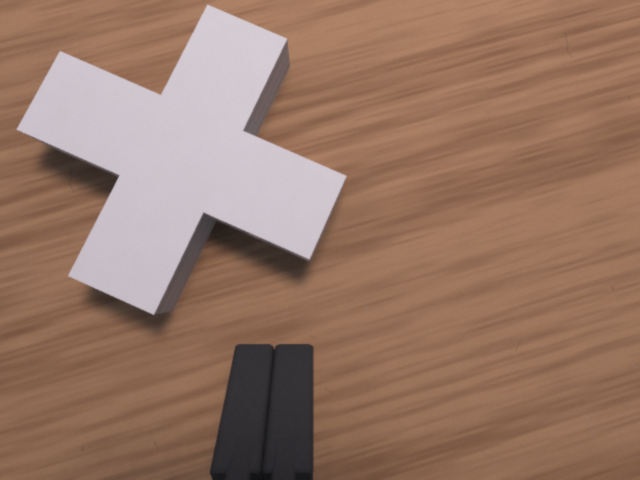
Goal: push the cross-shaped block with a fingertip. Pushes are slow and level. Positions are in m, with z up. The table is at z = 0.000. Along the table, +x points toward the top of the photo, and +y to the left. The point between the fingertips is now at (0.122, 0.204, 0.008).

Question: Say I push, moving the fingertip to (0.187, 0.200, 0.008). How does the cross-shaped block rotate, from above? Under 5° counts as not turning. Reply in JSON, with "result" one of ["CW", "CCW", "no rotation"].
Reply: {"result": "CCW"}

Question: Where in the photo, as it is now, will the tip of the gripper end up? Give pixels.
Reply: (291, 132)

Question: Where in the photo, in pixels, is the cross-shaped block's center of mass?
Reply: (189, 160)

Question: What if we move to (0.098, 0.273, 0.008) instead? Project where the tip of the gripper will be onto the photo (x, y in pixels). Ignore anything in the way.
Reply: (13, 453)

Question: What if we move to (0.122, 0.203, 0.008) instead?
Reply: (277, 360)
